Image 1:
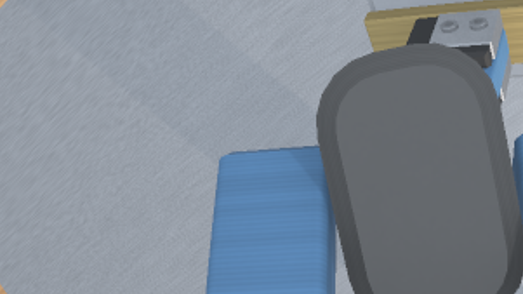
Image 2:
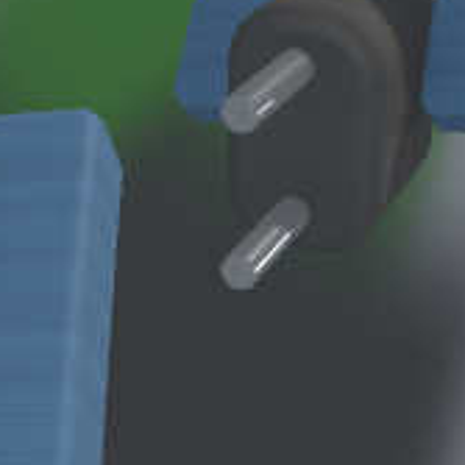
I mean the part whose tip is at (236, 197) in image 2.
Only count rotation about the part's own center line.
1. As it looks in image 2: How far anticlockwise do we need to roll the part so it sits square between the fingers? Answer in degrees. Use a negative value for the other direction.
8
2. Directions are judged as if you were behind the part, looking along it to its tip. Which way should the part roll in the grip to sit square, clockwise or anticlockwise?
Clockwise
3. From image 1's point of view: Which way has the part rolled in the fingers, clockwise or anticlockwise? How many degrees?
Anticlockwise, 8°
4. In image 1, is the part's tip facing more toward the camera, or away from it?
Away
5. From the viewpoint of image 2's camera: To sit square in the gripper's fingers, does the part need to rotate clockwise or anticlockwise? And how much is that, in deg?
Anticlockwise, 8°
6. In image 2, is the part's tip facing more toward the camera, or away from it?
Toward
